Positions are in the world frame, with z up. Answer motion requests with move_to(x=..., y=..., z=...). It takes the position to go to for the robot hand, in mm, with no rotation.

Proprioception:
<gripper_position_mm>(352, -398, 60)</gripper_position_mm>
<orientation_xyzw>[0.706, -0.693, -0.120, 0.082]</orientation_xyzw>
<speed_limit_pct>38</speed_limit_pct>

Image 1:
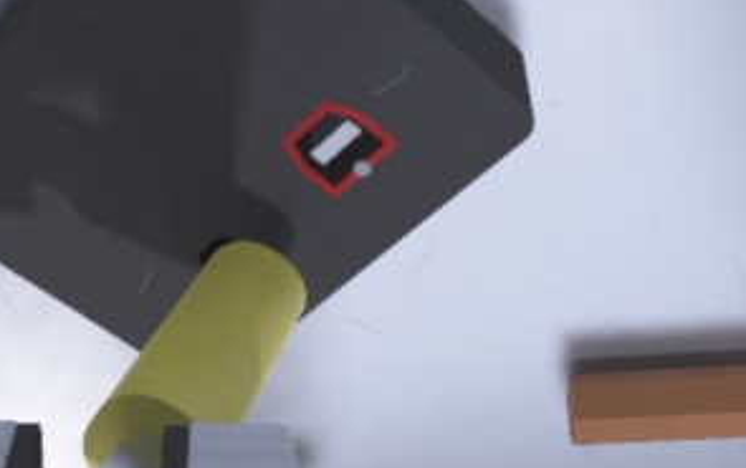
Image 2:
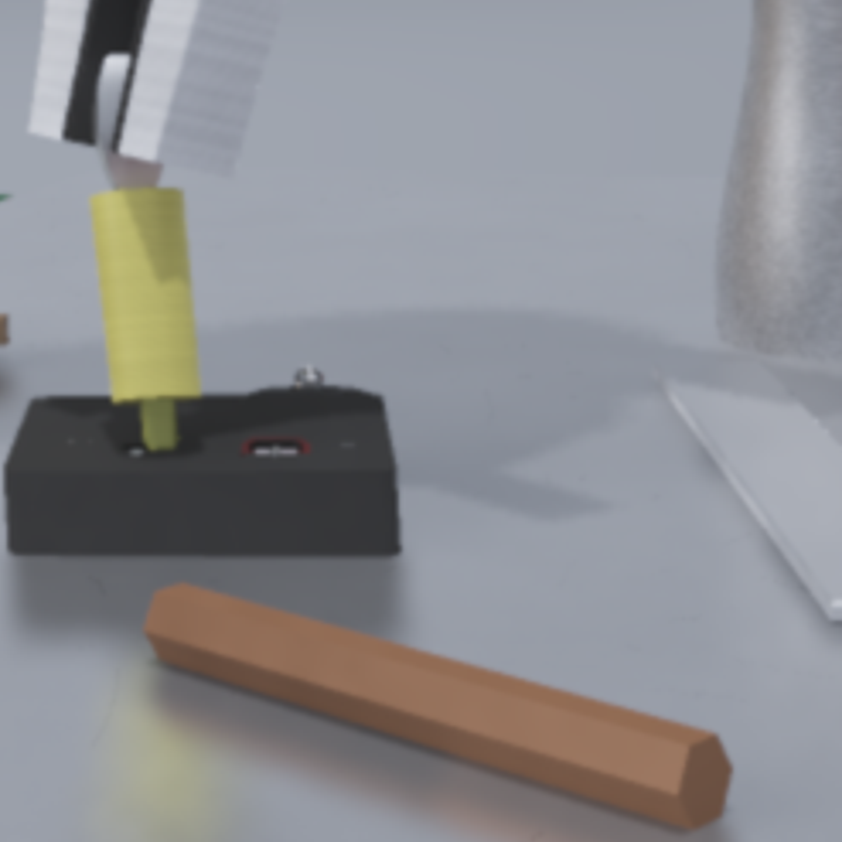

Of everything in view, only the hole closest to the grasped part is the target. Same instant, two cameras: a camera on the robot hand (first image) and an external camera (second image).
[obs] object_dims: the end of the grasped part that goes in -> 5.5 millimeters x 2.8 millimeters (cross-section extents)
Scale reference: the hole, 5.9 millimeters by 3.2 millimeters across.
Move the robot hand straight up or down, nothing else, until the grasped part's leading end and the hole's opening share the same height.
move_to(x=352, y=-398, z=59)
